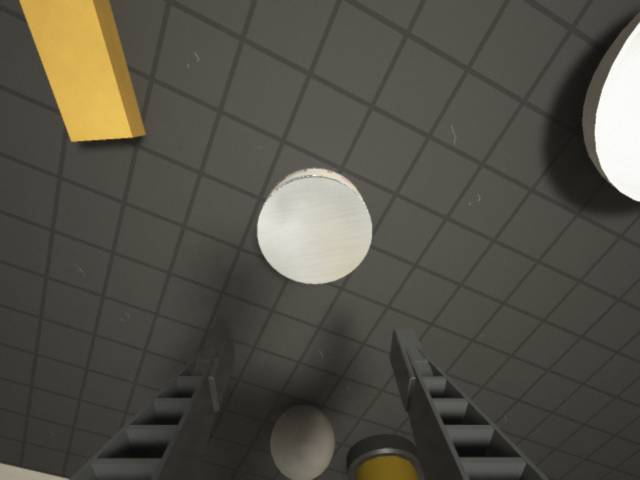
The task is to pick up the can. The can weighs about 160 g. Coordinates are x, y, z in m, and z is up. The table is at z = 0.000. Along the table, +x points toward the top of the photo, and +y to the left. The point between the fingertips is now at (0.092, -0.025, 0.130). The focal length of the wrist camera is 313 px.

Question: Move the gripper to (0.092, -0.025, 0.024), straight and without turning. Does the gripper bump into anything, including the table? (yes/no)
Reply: yes

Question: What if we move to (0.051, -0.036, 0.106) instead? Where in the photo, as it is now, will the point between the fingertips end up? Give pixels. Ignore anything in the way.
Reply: (332, 368)

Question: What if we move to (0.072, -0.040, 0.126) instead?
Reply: (341, 369)

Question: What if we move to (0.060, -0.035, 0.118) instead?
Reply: (332, 373)

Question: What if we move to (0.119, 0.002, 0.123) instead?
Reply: (254, 289)
